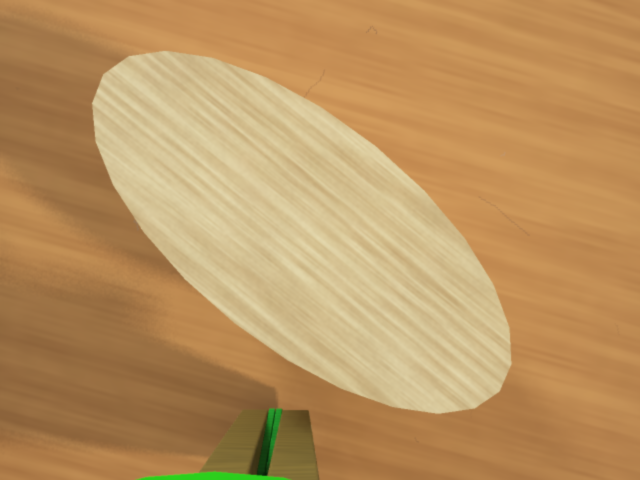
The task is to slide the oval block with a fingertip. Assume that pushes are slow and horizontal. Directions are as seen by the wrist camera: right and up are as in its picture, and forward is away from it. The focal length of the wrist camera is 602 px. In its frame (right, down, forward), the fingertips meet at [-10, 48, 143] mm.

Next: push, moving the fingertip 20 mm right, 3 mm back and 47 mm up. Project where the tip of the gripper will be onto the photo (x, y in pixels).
[361, 243]

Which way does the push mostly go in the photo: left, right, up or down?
up

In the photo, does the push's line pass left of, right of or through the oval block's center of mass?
Right of it

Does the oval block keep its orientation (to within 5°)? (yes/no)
no

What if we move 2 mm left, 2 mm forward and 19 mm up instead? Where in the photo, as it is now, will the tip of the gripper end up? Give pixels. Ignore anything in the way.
[267, 361]

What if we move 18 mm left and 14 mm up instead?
[201, 382]
